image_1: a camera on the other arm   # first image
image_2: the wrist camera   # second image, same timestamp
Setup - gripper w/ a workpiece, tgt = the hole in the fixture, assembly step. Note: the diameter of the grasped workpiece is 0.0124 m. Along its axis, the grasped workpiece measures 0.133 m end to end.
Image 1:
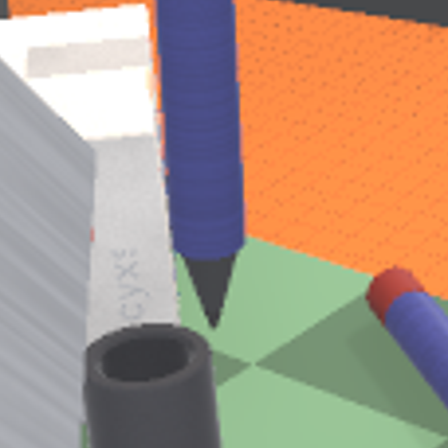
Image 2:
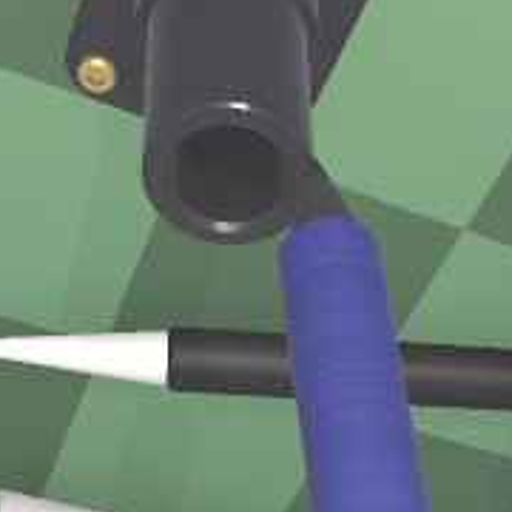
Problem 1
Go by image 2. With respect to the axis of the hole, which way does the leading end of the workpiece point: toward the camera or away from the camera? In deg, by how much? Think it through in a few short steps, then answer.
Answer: Leading end at [313, 161]
50 mm back along its center line: [364, 475]
If it were straight, that would be at [332, 461]
The difference has a component of 16.4 px away from the camera
At about 6.16 px/mm, that's 16.4 / 6.16 = 2.7 mm
Its back end leans asin(2.7 / 50) = 3° that way, so its leading end points toward the camera
Answer: 3° toward

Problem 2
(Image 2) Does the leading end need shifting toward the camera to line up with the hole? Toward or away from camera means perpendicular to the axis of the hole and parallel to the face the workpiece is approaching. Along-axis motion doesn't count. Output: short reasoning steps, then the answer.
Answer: Image 2: leading end at [313, 161], hole at [229, 179]
Image 1: leading end at [213, 326], hole at [144, 355]
Let g be the gap along the axis, d the offset away from image 2's camera, and s the offset to the right in image 2
s ≈ 10.8 mm
In image 2 it looks -2.5 mm out along the axis: 0.61 g + 0.79 d - 0.04 s = -2.5
In image 1 it looks 3.1 mm out along the axis: 0.87 g - 0.45 d - 0.21 s = 3.1
Solving: g = 3.4 mm, d = -5.3 mm
Answer: no

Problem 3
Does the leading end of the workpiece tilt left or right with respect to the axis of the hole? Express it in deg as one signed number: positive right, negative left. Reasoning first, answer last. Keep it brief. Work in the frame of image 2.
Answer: Leading end at [313, 161]
50 mm back along its center line: [364, 475]
If it were straight, that would be at [332, 461]
The difference has a component of 32.0 px right
At about 9.37 px/mm, that's 32.0 / 9.37 = 3.4 mm
Its back end leans asin(3.4 / 50) = 4° that way, so its leading end points left
Answer: -4
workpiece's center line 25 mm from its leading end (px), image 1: [206, 197]
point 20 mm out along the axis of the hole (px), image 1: [131, 249]
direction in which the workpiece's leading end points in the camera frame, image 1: [0.04, 0.91, 0.42]
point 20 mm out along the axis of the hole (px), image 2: [230, 284]
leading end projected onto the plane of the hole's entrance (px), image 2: [312, 144]
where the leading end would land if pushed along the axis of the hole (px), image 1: [215, 344]
